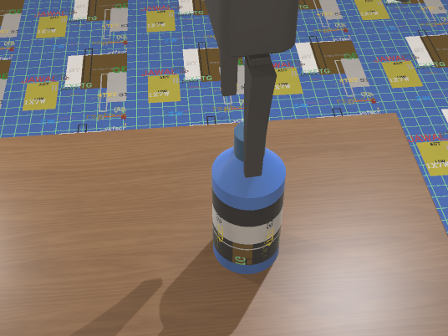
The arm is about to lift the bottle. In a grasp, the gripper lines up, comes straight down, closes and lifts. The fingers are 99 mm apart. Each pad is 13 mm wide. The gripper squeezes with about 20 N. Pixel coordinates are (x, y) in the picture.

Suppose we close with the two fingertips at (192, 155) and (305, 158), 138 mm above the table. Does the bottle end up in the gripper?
Yes
